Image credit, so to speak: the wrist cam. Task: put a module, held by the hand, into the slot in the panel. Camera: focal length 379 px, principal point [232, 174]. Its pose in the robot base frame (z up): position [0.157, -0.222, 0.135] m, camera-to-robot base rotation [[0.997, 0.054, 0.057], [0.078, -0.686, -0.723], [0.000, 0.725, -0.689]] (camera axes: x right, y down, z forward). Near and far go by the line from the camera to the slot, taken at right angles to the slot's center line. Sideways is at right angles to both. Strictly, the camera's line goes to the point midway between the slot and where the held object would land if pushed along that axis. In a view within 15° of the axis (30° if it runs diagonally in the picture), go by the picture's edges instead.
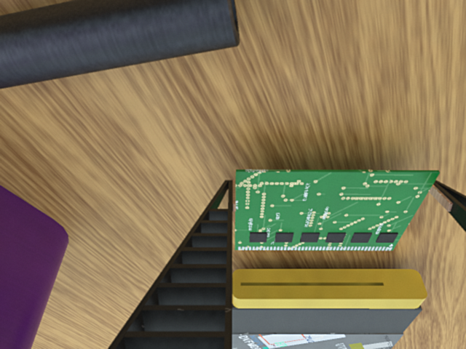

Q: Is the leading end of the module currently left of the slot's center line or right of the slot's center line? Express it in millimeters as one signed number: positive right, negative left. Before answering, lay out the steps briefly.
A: Leading end at [313, 249], slot at [312, 284]
Gap along the axis ≈ 36.2 mm
Pushed straight in, it lands at [304, 279]
Its miss has a component of 8.2 px left
Scale that way ≈ 1.62 px/mm
Offset = 8.2 / 1.62 = 5.1 mm
Answer: -5.1
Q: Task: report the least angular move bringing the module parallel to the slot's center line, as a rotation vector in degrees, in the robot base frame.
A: [-1, 0, 0]
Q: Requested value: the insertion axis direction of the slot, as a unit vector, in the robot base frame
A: [0.08, -1.00, 0.00]
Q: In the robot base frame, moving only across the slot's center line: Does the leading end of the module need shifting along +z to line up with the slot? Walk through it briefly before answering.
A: Move right ≈ 5.1 mm, along [0.92, 0.07, 0.38]
Move farther from the camera ≈ -1.1 mm, along [0.38, 0.03, -0.92]
z: 5.1 × 0.38 + -1.1 × -0.92 = 3.0 mm
Answer: yes
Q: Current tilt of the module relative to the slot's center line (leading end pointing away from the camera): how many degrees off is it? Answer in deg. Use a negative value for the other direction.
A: 1
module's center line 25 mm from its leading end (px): [321, 224]
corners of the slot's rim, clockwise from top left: [242, 282], [380, 282], [381, 285], [243, 285]
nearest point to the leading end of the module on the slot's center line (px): [321, 253]
